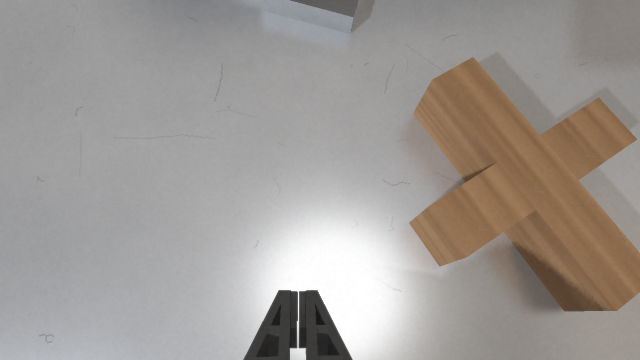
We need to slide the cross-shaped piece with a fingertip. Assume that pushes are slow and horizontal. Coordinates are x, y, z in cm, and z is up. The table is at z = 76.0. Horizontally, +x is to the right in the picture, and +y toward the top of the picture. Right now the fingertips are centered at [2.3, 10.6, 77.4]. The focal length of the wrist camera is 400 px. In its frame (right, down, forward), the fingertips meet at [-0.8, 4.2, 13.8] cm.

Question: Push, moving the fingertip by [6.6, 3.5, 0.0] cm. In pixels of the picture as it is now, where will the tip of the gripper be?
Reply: [474, 206]

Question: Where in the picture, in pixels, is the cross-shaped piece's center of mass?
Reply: [518, 182]

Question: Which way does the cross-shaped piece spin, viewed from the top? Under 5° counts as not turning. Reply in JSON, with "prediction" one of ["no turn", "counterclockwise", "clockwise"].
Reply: {"prediction": "no turn"}
